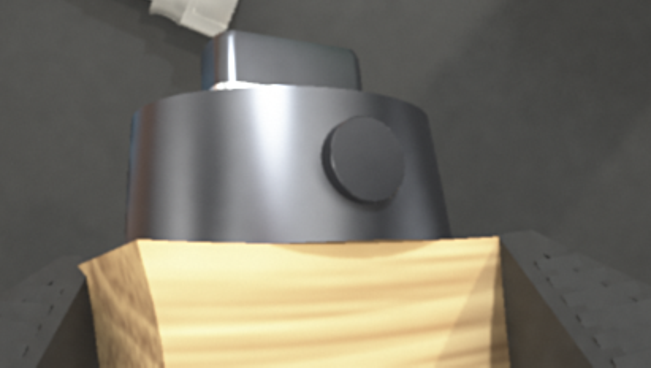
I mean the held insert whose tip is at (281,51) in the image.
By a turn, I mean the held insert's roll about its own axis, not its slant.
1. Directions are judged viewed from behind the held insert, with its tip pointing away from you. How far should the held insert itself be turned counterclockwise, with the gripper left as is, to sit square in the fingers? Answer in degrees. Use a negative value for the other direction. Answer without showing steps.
+30.1

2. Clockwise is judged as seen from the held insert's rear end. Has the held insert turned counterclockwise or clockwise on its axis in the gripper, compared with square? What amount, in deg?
Clockwise, 30.1°

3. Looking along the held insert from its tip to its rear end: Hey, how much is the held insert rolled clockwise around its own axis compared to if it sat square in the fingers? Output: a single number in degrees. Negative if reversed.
-30.1
